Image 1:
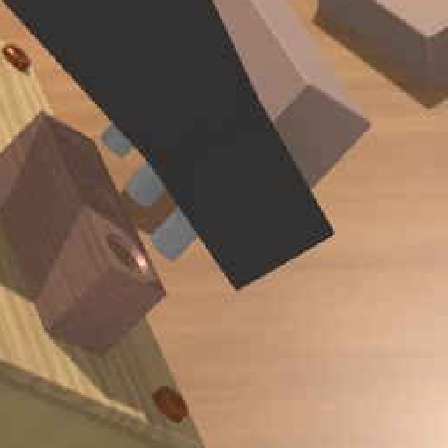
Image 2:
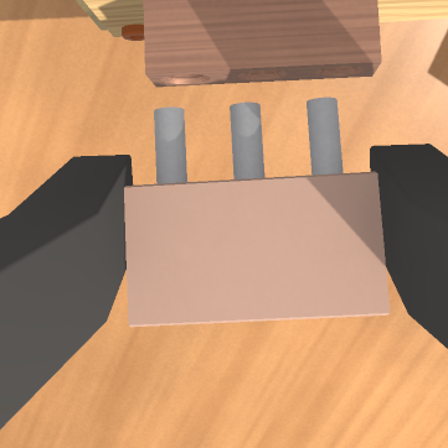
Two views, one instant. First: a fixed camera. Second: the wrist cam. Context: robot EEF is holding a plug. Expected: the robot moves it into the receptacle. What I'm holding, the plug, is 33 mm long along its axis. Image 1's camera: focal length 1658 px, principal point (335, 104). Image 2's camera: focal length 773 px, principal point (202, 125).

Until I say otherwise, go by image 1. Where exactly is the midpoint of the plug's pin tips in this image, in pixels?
(137, 195)
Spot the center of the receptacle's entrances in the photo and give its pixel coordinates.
(101, 198)
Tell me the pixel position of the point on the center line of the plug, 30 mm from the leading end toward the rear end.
(277, 41)
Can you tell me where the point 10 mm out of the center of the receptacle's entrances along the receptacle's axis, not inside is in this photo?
(149, 150)
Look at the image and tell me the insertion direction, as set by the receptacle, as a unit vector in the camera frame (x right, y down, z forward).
[-0.70, 0.69, 0.19]
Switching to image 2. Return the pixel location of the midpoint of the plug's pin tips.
(244, 105)
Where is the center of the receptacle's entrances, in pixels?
(262, 75)
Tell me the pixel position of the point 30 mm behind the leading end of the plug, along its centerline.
(256, 300)
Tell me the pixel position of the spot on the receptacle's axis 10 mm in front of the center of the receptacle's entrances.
(265, 138)
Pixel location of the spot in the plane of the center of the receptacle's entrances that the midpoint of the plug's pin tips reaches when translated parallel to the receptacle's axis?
(243, 78)
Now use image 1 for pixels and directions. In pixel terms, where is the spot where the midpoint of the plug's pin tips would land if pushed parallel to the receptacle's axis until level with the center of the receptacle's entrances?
(116, 216)
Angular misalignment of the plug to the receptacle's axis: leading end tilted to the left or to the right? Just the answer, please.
Right
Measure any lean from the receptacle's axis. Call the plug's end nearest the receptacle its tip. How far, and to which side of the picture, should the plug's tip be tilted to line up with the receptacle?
2.4° to the left
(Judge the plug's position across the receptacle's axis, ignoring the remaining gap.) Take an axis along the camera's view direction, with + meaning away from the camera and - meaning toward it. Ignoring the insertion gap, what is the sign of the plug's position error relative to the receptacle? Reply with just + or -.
-
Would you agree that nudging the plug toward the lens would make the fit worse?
Yes
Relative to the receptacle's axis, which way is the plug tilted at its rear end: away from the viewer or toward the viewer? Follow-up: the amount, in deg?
Toward, 0.5 degrees
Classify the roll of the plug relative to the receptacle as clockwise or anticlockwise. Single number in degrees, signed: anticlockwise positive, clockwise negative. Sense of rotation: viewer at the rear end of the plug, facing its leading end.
-1.7
